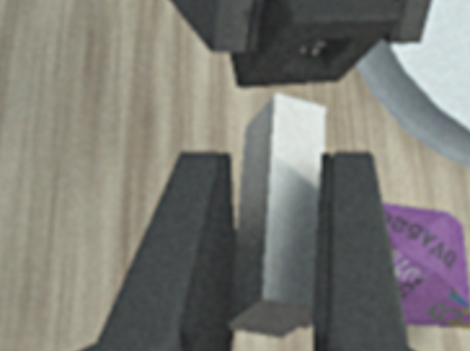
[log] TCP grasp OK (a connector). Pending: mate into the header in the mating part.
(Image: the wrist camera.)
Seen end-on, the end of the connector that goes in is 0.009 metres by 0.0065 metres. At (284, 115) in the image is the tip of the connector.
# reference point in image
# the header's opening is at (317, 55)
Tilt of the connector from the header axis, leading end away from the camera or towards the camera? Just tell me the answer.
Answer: Away
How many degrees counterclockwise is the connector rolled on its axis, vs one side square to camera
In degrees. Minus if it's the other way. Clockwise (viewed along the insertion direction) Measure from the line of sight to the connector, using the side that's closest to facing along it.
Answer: -24
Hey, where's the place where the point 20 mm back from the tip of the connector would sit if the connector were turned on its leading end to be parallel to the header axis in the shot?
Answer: (326, 290)
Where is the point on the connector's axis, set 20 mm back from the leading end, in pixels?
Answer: (274, 287)
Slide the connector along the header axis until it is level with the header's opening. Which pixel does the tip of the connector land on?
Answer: (271, 60)
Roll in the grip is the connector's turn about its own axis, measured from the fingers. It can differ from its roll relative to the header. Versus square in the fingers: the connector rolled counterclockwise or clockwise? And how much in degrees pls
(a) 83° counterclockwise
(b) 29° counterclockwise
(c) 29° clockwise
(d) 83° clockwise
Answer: c
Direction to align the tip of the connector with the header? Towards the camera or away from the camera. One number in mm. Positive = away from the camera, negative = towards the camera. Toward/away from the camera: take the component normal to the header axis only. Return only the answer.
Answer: 2.4
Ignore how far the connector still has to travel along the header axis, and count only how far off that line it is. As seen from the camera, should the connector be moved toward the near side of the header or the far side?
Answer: far
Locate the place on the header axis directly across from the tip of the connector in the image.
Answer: (332, 108)
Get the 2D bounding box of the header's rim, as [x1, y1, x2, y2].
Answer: [280, 37, 356, 72]
